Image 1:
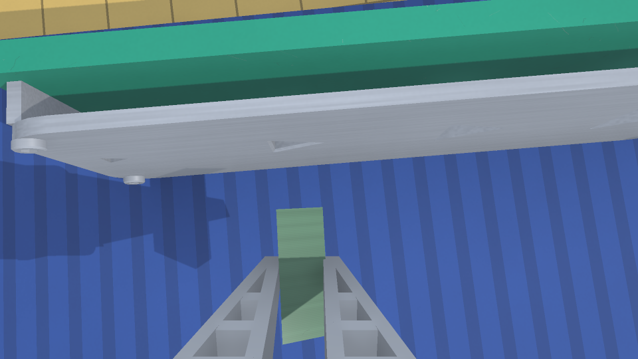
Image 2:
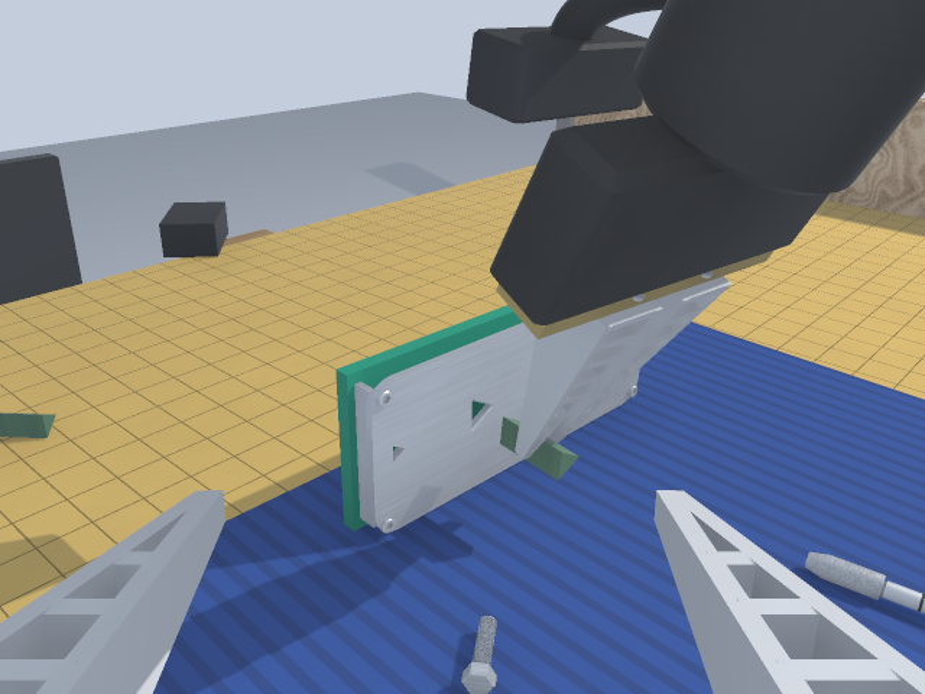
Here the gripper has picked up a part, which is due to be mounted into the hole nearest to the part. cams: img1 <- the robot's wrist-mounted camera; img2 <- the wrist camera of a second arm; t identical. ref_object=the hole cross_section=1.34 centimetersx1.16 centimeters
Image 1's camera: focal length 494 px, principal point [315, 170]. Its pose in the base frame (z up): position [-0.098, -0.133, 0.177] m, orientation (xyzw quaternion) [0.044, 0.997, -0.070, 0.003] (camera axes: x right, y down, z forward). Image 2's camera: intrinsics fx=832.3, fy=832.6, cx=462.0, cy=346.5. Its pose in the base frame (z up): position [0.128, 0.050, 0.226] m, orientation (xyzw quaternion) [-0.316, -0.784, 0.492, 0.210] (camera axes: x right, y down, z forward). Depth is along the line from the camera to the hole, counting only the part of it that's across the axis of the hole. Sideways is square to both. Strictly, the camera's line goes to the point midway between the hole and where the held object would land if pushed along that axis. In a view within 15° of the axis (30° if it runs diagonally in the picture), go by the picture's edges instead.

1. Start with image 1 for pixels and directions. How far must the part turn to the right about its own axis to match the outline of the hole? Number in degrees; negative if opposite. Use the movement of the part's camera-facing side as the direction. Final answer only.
-1
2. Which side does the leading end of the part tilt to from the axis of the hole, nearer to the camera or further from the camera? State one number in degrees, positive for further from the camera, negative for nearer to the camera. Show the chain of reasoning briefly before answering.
Leading end at [292, 208]
30 mm back along its center line: [298, 330]
If it were straight, that would be at [301, 331]
The difference has a component of 1.2 px further from the camera
At about 0.72 px/mm, that's 1.2 / 0.72 = 1.7 mm
Its rear end leans asin(1.7 / 30) = 3° that way, so its leading end points nearer to the camera
Answer: -3
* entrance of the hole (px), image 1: [288, 145]
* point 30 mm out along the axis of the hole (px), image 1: [296, 264]
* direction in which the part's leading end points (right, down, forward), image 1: [-0.05, -0.99, 0.09]
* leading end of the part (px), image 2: [507, 427]
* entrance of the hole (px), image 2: [479, 412]
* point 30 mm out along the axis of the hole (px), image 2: [533, 440]
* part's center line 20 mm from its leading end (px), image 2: [544, 449]
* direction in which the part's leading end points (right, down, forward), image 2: [-0.68, -0.37, 0.63]
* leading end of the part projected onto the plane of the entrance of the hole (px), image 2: [479, 412]
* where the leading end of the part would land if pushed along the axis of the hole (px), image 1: [288, 145]
